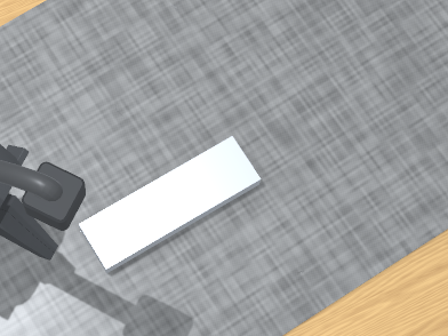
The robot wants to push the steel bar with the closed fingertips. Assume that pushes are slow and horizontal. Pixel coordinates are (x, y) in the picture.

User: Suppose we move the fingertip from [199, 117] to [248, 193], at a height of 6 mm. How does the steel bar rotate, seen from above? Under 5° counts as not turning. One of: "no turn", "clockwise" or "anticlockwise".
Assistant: clockwise
